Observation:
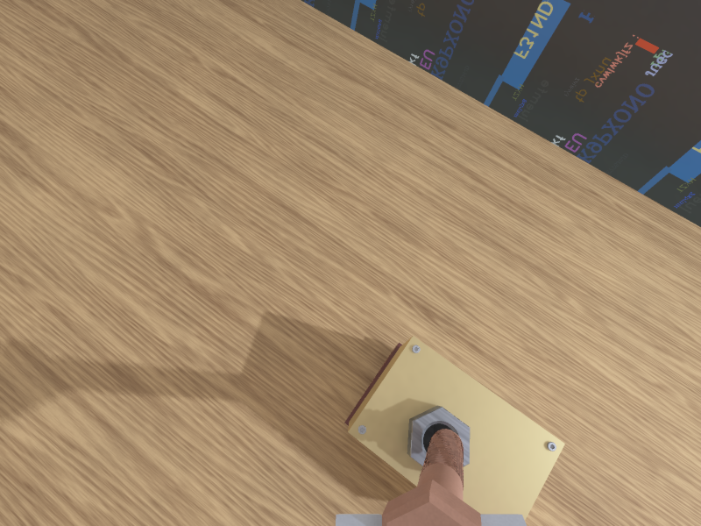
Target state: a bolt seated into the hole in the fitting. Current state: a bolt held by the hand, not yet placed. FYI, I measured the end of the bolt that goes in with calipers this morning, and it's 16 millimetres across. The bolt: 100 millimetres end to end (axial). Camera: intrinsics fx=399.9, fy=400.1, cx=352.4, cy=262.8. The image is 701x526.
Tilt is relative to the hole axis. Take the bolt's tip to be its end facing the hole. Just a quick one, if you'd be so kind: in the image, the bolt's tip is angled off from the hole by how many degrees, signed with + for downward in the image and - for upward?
-7.5°

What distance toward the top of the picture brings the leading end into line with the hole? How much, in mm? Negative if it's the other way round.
0.5

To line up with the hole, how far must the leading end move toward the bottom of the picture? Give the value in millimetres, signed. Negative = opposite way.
-0.5

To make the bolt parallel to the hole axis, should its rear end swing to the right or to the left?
right
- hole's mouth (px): (440, 442)
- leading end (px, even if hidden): (446, 445)
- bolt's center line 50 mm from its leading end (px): (441, 483)
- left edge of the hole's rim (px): (423, 442)
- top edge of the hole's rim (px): (439, 423)
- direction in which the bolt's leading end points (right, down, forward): [0.26, 0.16, 0.95]
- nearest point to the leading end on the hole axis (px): (444, 444)
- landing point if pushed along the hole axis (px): (442, 443)
